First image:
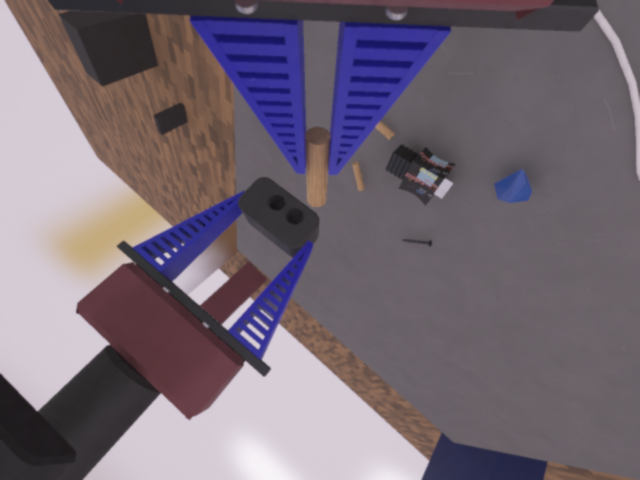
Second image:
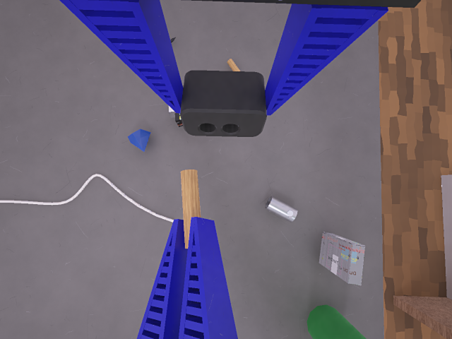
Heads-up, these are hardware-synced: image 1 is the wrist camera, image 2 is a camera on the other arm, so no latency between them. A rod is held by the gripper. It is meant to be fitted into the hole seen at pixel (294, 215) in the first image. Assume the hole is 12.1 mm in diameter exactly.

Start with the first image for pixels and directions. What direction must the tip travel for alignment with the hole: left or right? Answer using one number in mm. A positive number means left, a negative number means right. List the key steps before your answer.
Tip at [316, 199], hole at [294, 215]
Gap along the axis ≈ 29.8 mm
Pushed straight in, it lands at [316, 216]
Its miss has a component of 21.1 px right
Scale that way ≈ 1.41 px/mm
Offset = 21.1 / 1.41 = 15.0 mm
Answer: 15.0

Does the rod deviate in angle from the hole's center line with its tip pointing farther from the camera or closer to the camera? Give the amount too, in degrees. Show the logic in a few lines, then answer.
If it were straight, the rod would be seen about 24° from end-on
It's seen about 35° from end-on
Its back end leans 35 - 24 = 11° farther from the camera, so its tip points closer to the camera
Answer: Closer, 11°
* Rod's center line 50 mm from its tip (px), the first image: [317, 136]
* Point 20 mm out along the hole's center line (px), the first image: [293, 204]
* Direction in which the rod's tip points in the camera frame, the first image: [-0.02, 0.46, 0.89]
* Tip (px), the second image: [189, 171]
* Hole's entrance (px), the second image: [207, 129]
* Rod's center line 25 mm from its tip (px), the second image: [191, 207]
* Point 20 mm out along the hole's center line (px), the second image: [206, 153]
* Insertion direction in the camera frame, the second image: [0.01, -0.92, 0.38]
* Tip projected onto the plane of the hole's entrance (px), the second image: [192, 135]

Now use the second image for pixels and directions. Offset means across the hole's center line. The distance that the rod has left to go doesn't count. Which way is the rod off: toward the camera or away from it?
Away from the camera, 10.4 mm.
